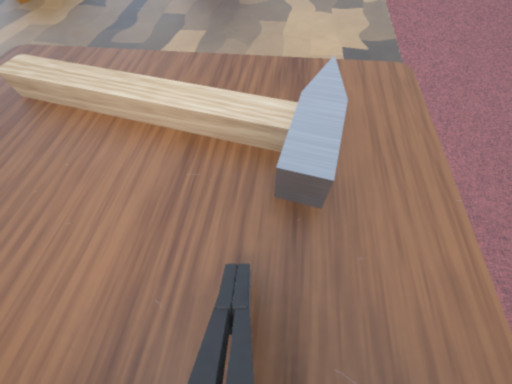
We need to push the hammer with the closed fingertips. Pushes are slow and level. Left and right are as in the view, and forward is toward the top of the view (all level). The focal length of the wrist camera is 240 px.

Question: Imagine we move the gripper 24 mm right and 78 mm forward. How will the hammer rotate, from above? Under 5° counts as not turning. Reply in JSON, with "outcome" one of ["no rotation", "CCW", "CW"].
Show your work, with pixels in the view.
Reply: The push goes from [238, 275] to [283, 140].
In the view, it goes mostly up.
The center of mass is at [290, 127]. Projected to the push's height, it's at [289, 131].
The push's line passes through the center of mass.
Pushing up, through the center of mass, slides it with almost no turn.
Answer: {"outcome": "no rotation"}

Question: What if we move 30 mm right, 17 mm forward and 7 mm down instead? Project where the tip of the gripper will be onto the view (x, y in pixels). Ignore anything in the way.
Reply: [301, 242]

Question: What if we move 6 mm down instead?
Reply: [239, 278]
